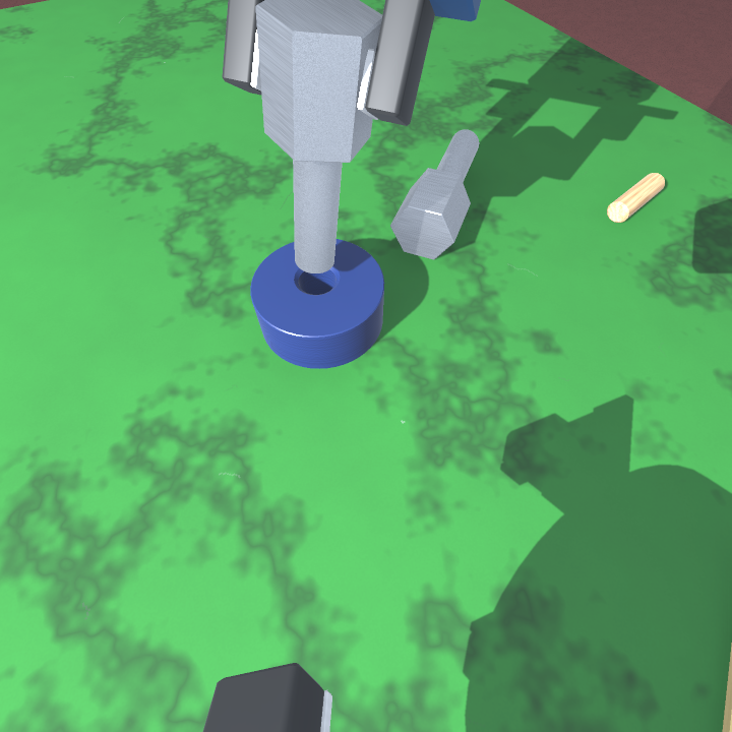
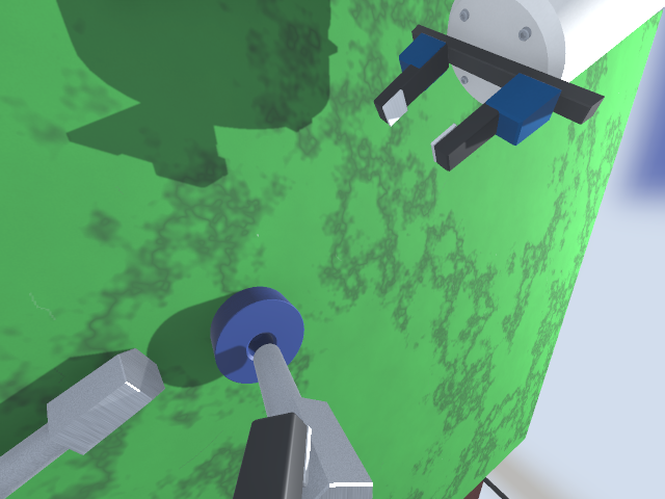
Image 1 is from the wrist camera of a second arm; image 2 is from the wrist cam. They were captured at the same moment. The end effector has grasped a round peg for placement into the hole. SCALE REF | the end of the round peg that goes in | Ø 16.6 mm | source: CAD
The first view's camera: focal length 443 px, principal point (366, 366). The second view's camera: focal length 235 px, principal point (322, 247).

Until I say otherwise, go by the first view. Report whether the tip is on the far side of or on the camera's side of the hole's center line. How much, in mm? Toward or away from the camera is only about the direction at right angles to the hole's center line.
0.0 mm
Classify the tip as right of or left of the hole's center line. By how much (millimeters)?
0.0 mm
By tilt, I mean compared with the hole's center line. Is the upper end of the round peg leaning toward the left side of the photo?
No
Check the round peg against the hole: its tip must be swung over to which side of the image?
Right
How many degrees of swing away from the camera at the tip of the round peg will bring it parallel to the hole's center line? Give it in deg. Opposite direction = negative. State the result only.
0
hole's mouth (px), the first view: (317, 277)
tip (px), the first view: (314, 259)
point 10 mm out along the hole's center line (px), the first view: (314, 261)
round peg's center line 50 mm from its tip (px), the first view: (318, 145)
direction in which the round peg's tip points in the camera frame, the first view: [-0.12, 0.55, 0.82]
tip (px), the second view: (267, 356)
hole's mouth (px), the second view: (262, 346)
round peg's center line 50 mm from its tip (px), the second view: (291, 425)
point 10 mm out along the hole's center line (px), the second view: (266, 355)
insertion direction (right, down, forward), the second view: [-0.51, -0.20, 0.84]
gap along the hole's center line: 10.9 mm
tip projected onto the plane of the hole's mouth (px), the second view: (261, 346)
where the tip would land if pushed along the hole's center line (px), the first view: (317, 277)
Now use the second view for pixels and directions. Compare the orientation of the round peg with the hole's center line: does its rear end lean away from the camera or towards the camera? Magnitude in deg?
towards, 5°
